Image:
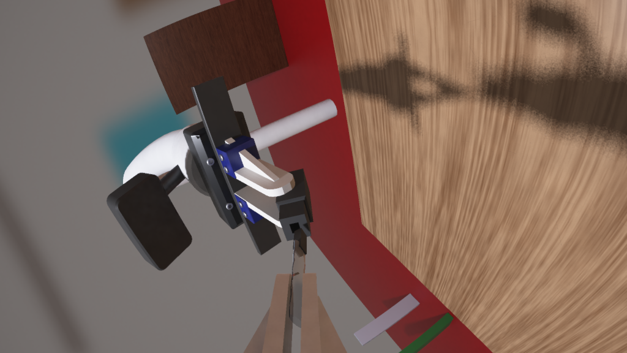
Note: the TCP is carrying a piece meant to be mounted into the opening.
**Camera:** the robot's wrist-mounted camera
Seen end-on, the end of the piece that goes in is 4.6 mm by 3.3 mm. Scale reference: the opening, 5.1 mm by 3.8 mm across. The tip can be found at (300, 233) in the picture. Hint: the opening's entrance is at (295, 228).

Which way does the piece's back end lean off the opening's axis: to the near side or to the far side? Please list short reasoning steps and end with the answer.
If it were straight, the piece would be seen about 39° from end-on
It's seen about 33° from end-on
Its back end leans 39 - 33 = 6° to the near side, so its tip points to the far side
Answer: Near side

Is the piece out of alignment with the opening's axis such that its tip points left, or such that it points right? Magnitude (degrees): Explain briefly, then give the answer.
Tip at (300, 233)
30 mm back along its center line: (298, 282)
If it were straight, that would be at (304, 288)
The difference has a component of 5.5 px left
At about 3.04 px/mm, that's 5.5 / 3.04 = 1.8 mm
Its back end leans asin(1.8 / 30) = 3° that way, so its tip points right
Answer: 3° right

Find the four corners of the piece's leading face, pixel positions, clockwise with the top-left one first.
(294, 230), (301, 227), (306, 235), (300, 238)

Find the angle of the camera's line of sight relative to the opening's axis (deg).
38

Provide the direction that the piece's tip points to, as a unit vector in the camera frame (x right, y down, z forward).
[-0.02, -0.35, 0.94]

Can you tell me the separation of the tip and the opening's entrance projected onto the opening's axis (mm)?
3.7

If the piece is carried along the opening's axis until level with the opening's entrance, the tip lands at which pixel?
(300, 227)

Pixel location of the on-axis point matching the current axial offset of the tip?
(295, 233)
